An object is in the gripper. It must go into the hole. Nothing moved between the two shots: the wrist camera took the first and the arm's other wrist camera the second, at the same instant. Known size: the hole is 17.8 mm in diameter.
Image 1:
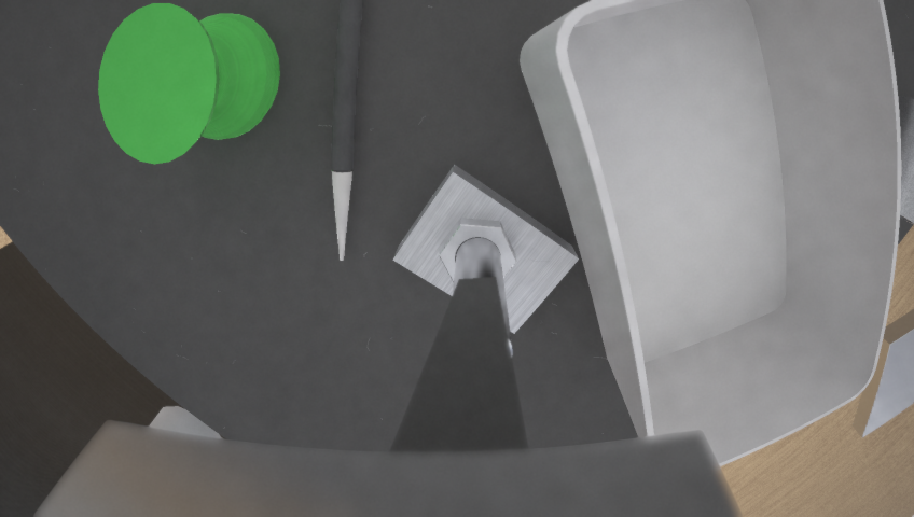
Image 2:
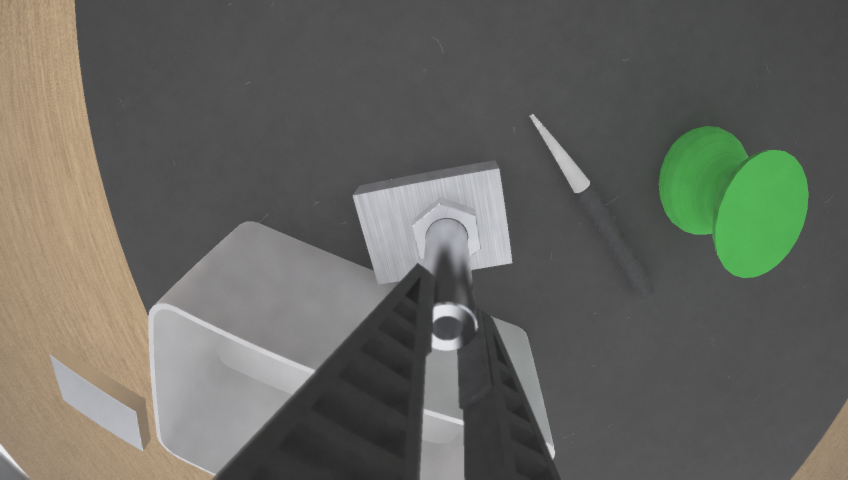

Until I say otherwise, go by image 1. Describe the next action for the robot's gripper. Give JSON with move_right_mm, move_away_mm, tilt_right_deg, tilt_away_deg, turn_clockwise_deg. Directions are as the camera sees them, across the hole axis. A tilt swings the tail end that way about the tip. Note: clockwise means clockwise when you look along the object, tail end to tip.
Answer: {"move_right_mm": -0.2, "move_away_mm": 0.0, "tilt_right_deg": 0, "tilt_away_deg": 0, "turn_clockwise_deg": 0}
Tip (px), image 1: (478, 258)
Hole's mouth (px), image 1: (477, 258)
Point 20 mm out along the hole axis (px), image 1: (478, 281)
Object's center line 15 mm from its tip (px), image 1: (478, 275)
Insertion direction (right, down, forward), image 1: [0.03, -0.40, 0.91]
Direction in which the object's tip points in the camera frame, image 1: [0.04, -0.40, 0.91]
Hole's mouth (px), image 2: (446, 237)
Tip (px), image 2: (446, 238)
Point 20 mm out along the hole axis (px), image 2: (446, 259)
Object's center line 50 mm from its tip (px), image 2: (446, 304)
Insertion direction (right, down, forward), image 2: [0.05, -0.41, 0.91]
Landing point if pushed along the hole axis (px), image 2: (446, 238)
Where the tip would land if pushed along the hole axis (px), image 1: (478, 258)
